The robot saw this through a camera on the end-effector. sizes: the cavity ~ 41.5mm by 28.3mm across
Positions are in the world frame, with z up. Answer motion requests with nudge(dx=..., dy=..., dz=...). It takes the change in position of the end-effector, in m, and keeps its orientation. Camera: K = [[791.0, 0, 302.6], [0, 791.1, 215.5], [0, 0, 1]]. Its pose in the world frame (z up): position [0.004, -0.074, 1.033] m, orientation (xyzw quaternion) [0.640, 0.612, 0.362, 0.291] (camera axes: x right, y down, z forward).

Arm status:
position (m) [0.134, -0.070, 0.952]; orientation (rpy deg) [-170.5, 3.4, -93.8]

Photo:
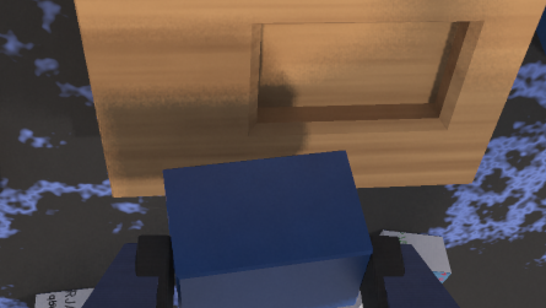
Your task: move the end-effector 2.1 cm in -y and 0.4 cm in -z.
nudge(dx=0.000, dy=-0.021, dz=-0.004)
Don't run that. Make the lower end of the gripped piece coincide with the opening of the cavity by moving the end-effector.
nudge(dx=-0.012, dy=0.024, dz=-0.017)
